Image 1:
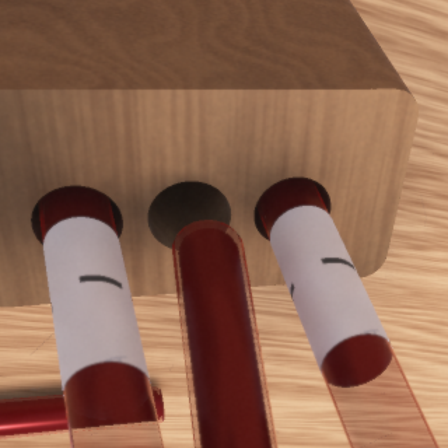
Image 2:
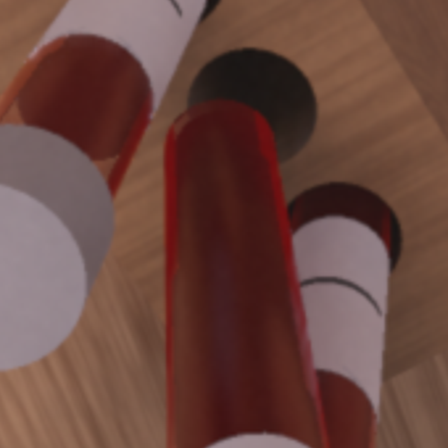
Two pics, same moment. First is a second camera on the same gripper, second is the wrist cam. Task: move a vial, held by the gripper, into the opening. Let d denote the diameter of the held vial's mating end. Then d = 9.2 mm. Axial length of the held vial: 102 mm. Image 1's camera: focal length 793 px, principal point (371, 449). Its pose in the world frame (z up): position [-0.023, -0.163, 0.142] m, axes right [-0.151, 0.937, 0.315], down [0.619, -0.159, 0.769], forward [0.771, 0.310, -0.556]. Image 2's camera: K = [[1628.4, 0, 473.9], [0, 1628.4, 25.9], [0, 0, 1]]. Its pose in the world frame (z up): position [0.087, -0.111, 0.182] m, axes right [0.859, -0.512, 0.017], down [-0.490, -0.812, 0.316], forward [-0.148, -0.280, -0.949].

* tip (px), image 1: (207, 243)
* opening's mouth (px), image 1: (190, 217)
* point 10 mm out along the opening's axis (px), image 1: (204, 263)
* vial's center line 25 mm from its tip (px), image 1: (229, 401)
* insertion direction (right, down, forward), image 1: [-0.31, -0.77, 0.56]
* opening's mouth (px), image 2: (252, 109)
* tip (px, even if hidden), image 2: (219, 146)
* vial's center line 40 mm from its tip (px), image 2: (243, 403)
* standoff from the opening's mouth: 8.0 mm
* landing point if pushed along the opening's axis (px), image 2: (231, 111)
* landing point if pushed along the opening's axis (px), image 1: (195, 206)
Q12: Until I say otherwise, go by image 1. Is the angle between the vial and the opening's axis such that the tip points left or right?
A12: right
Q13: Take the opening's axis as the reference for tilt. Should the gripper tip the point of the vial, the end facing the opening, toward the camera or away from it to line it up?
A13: Away from it
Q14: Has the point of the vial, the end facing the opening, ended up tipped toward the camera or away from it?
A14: Toward the camera
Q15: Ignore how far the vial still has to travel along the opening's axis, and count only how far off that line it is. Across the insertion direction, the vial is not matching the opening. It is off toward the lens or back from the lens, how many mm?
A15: Toward the lens, 1.5 mm.
